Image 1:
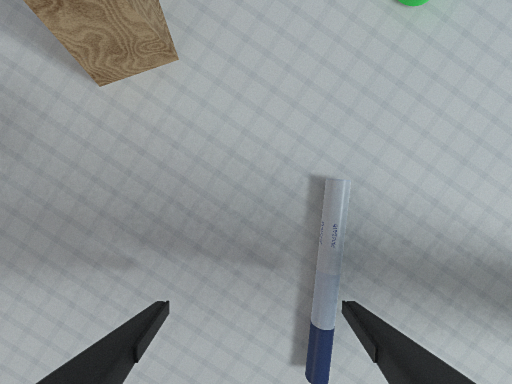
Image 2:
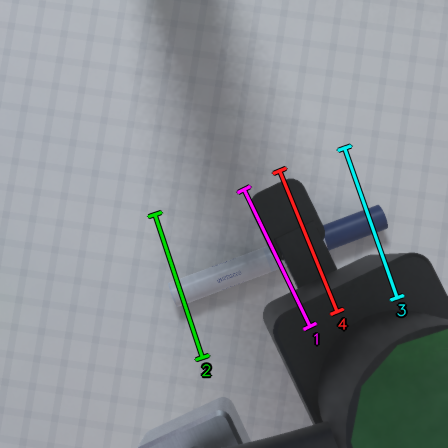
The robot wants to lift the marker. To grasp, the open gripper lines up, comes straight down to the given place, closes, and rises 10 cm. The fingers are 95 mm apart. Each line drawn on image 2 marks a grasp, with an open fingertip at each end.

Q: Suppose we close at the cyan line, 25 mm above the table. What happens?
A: The fingers miss it, and close on air.

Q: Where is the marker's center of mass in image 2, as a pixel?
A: (278, 255)
